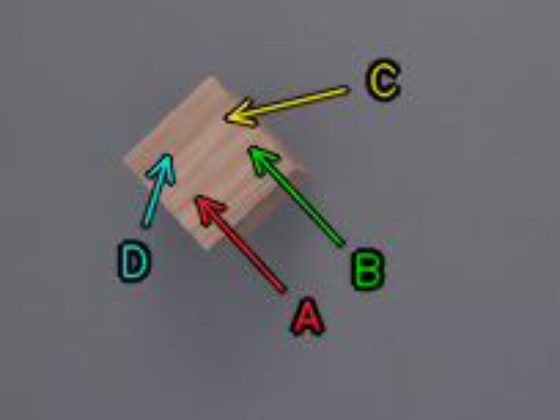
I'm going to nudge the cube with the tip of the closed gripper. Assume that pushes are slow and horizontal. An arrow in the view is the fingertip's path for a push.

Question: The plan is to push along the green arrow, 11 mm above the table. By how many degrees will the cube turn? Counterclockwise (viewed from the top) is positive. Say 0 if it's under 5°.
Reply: 35
